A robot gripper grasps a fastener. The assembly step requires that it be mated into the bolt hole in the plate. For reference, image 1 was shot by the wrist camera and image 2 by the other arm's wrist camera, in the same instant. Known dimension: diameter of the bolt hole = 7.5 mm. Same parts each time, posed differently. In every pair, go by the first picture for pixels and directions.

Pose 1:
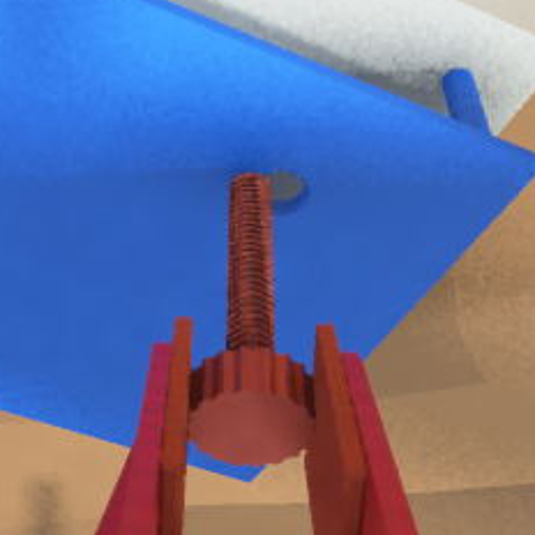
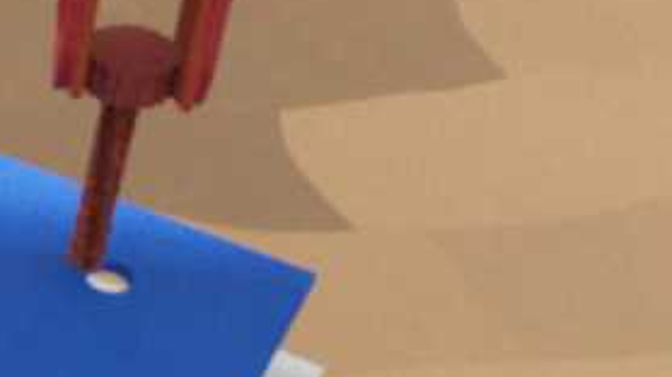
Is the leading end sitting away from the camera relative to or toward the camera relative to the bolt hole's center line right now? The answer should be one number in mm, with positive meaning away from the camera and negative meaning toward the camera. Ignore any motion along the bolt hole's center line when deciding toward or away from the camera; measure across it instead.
-2
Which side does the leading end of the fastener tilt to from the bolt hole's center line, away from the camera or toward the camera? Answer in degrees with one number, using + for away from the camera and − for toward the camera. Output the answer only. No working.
0
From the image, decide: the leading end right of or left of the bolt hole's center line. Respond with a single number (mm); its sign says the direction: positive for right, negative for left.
-4
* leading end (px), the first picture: (250, 186)
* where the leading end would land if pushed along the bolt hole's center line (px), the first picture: (250, 182)

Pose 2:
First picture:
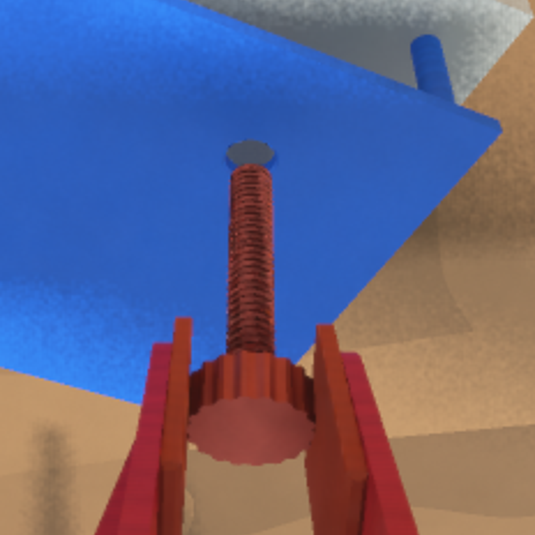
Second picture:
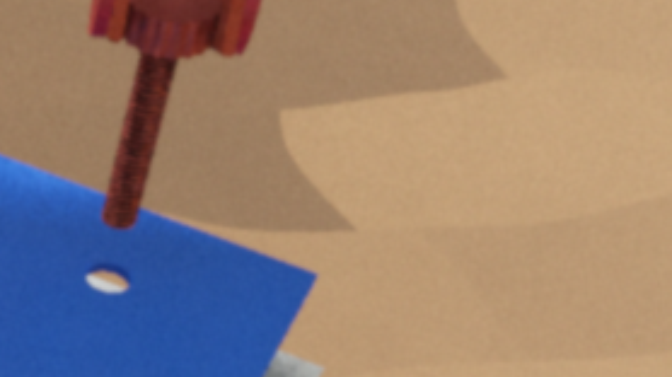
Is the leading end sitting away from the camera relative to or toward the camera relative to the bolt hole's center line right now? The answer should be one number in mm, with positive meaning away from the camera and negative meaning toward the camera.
-4
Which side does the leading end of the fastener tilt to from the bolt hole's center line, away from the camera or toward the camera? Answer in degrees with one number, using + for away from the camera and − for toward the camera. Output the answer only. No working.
0
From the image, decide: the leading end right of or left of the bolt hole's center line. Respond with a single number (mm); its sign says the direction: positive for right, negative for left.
0
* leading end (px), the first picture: (251, 177)
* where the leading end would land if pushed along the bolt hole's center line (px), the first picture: (251, 138)

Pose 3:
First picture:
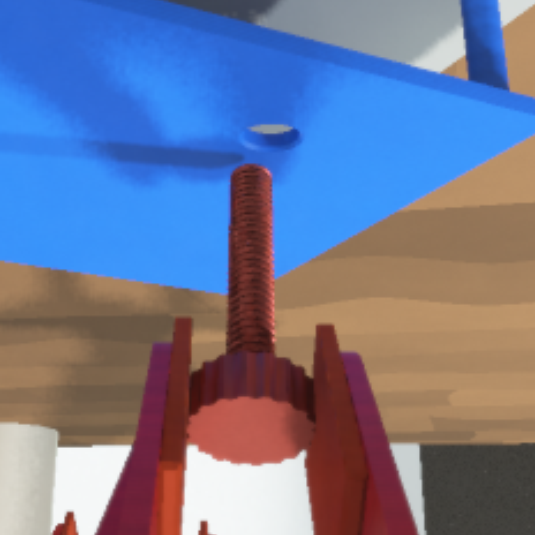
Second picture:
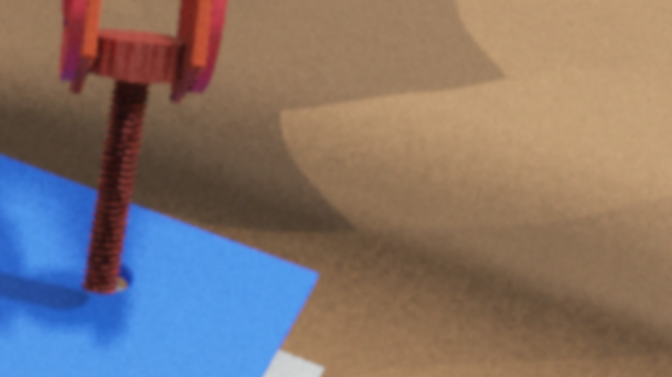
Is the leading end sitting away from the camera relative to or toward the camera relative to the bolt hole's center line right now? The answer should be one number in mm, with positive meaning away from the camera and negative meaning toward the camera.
7
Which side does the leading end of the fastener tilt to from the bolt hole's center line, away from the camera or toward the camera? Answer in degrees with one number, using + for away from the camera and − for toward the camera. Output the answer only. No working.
23
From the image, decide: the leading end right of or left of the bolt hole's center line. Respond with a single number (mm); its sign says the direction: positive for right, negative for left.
-3
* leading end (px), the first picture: (251, 177)
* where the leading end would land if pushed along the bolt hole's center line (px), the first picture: (251, 160)

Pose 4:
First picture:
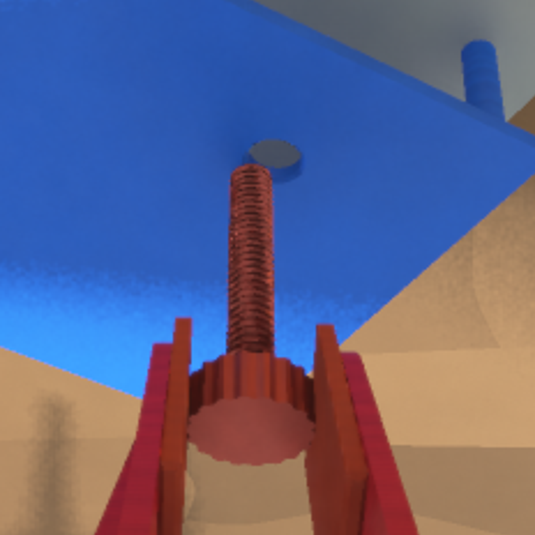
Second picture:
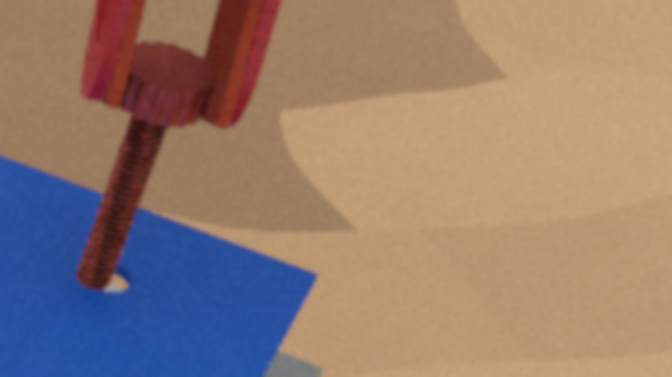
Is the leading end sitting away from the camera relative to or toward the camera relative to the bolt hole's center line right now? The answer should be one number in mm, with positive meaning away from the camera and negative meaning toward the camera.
3
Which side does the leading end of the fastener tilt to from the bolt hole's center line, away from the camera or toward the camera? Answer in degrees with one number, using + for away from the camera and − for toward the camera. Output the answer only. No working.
2
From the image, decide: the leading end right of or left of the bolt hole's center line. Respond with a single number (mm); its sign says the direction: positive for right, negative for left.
-3
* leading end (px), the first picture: (251, 177)
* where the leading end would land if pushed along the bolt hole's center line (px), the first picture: (251, 173)

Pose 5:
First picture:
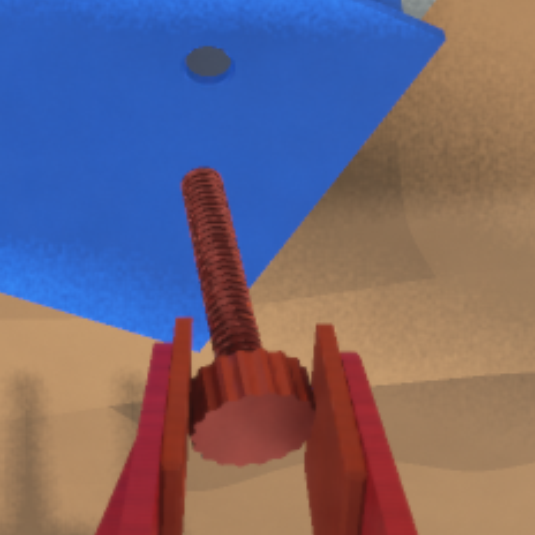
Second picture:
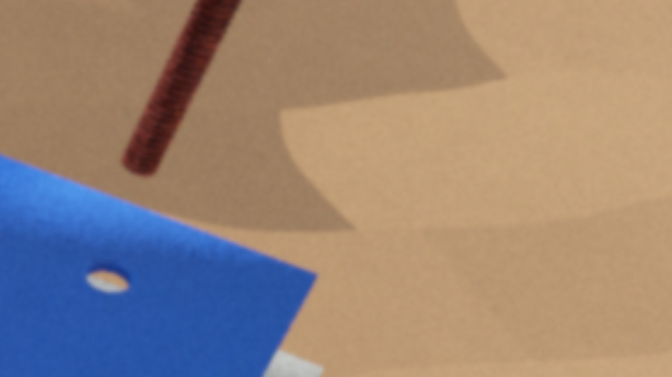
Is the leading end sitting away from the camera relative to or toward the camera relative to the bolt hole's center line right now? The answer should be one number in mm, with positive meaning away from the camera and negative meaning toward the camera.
2
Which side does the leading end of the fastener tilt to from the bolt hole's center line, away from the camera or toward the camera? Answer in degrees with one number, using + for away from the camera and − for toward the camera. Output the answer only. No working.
1
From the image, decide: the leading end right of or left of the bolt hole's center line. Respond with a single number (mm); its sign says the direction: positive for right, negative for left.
0
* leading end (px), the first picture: (201, 181)
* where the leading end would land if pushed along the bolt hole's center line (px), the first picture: (207, 77)

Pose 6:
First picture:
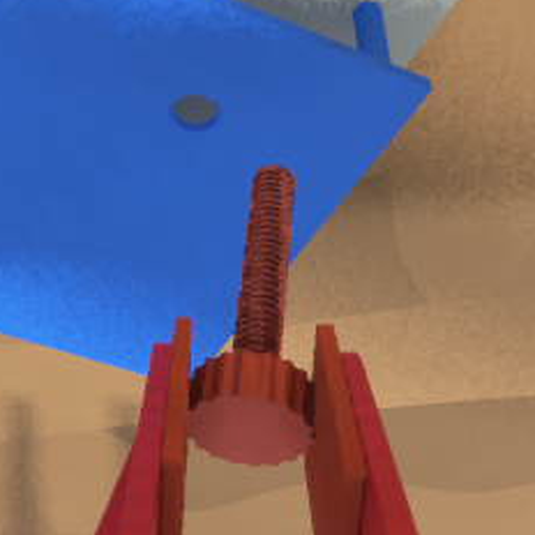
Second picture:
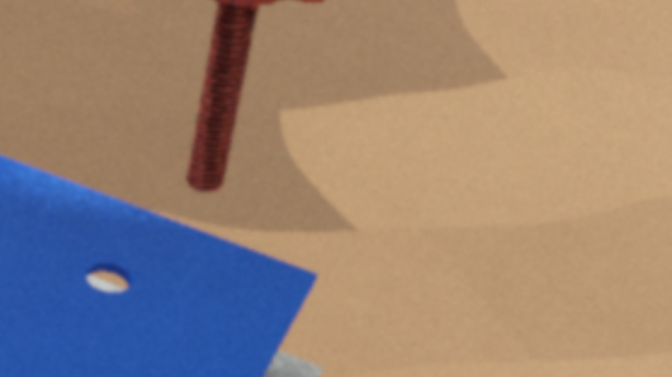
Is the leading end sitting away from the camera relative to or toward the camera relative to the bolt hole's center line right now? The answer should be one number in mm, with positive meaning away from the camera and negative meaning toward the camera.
-4
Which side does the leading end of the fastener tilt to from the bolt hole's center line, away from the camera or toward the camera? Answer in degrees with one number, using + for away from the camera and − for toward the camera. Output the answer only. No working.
0
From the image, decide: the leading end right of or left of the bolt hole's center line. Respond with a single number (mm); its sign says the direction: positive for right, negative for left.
12
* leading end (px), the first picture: (274, 179)
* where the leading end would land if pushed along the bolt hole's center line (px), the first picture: (272, 98)
